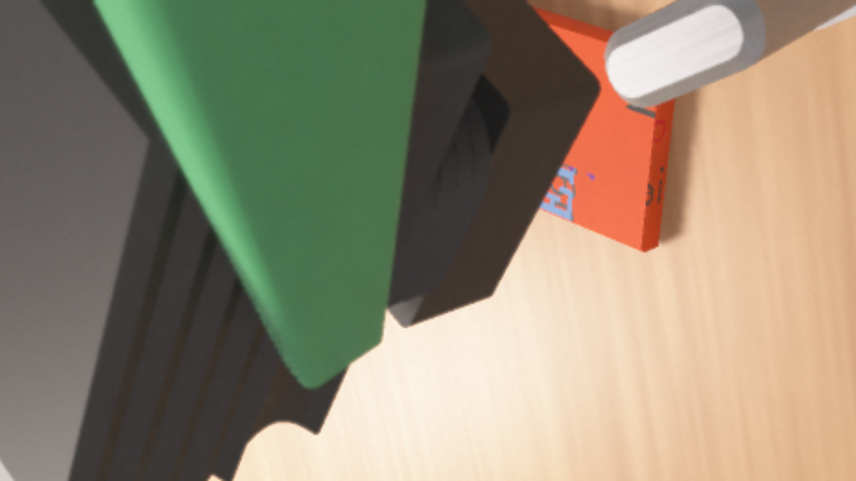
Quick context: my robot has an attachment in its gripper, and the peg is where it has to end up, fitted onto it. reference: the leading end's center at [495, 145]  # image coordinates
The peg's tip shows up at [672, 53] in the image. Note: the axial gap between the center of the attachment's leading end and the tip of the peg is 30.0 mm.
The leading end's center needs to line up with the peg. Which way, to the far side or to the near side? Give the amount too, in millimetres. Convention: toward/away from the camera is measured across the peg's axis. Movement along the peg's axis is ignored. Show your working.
Leading end at [495, 145], peg at [672, 53]
Gap along the axis ≈ 30.0 mm
Pushed straight on, it lands at [650, 62]
Its miss has a component of 24.1 px to the far side
Scale that way ≈ 6.33 px/mm
Offset = 24.1 / 6.33 = 3.8 mm
So: near side, 3.8 mm
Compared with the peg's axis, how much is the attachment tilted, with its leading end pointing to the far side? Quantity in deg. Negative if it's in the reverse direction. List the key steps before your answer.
If it were straight, the attachment would be seen about 47° from end-on
It's seen about 48° from end-on
Its tail end leans 48 - 47 = 1° to the far side, so its leading end points to the near side
So: -1
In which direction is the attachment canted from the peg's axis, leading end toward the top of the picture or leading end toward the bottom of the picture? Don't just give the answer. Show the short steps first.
Leading end at [495, 145]
50 mm back along its center line: [102, 253]
If it were straight, that would be at [143, 334]
The difference has a component of 91.7 px toward the top of the picture
At about 11.29 px/mm, that's 91.7 / 11.29 = 8.1 mm
Its tail end leans asin(8.1 / 50) = 9° that way, so its leading end points toward the bottom of the picture
So: down
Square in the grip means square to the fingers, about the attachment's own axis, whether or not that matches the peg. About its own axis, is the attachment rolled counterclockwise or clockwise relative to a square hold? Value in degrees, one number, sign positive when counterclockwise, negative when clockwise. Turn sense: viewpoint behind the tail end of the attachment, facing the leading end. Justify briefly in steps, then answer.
Across its leading end, its midline runs from [447, 91] to [544, 201]
Square in the fingers, that would run from [445, 98] to [547, 195]
So it's rolled about 6° clockwise
So: -6
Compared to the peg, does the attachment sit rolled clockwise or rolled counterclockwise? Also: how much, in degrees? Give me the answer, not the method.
counterclockwise, 32°
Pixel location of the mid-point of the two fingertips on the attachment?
[242, 255]
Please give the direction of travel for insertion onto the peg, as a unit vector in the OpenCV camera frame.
[0.63, -0.49, 0.60]
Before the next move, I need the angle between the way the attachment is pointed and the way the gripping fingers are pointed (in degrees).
66°
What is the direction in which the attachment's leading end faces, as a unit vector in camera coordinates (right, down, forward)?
[0.70, -0.35, 0.62]
